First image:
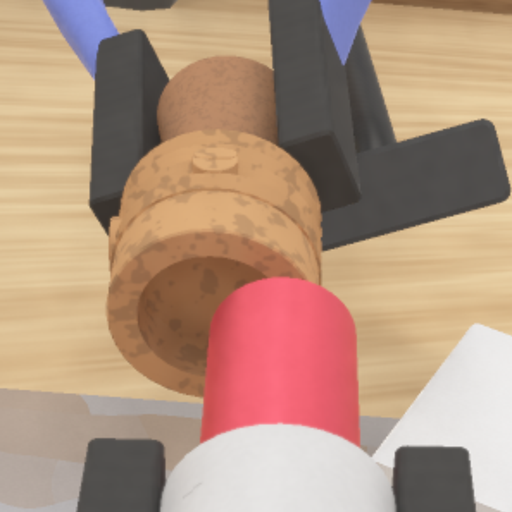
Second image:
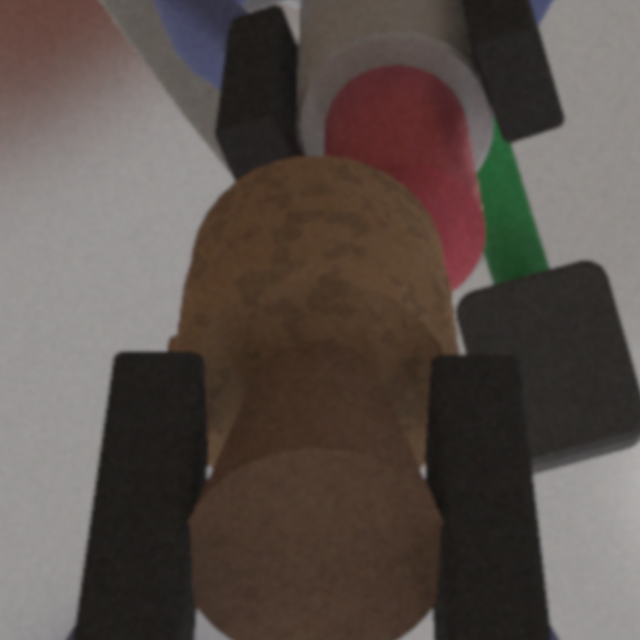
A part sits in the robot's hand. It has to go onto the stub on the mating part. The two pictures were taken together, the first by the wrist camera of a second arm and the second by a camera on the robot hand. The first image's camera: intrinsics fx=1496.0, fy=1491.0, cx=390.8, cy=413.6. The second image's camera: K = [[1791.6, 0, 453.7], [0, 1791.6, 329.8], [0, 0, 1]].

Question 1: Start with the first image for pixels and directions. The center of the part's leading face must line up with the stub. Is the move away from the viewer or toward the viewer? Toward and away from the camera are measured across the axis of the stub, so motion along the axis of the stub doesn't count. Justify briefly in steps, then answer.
Leading end at [213, 318], stub at [283, 327]
Gap along the axis ≈ 6.0 mm
Pushed straight on, it lands at [210, 347]
Its miss has a component of 23.4 px away from the viewer
Scale that way ≈ 6.28 px/mm
Offset = 23.4 / 6.28 = 3.7 mm
Final answer: Toward

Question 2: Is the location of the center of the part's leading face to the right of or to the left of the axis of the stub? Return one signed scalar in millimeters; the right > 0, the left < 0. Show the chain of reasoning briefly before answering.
Leading end at [213, 318], stub at [283, 327]
Gap along the axis ≈ 6.0 mm
Pushed straight on, it lands at [210, 347]
Its miss has a component of 71.7 px to the left
Scale that way ≈ 7.97 px/mm
Offset = 71.7 / 7.97 = 9.0 mm
Final answer: -9.0
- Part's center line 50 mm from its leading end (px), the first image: [229, 126]
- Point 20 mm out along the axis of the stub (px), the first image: [285, 239]
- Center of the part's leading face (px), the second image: [318, 269]
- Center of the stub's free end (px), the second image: [405, 244]
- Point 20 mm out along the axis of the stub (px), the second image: [413, 334]
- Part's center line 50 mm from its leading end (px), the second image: [316, 548]
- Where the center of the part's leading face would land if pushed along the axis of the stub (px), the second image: [318, 244]
